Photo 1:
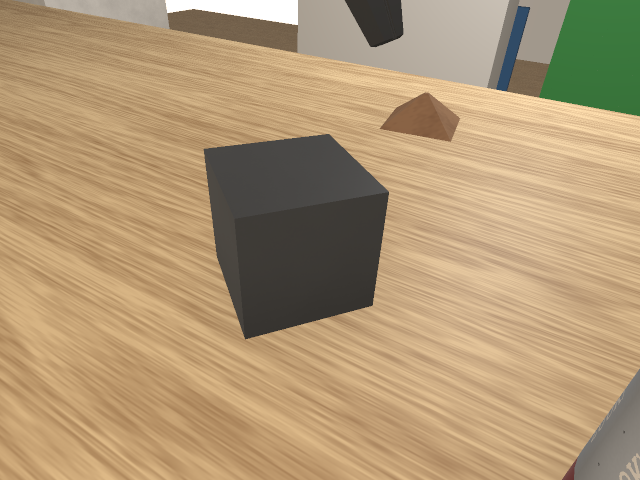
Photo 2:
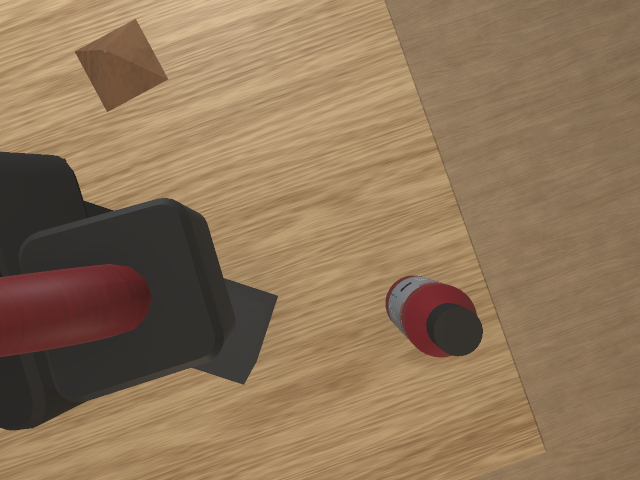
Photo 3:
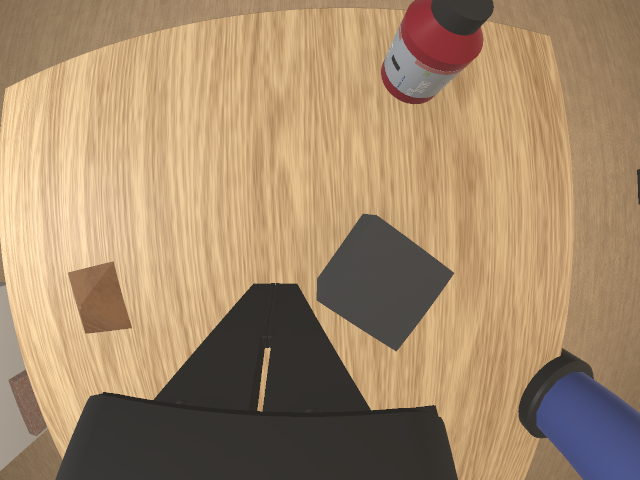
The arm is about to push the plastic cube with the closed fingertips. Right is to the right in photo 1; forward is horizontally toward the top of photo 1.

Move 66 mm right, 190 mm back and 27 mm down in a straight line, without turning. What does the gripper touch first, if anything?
The bottle
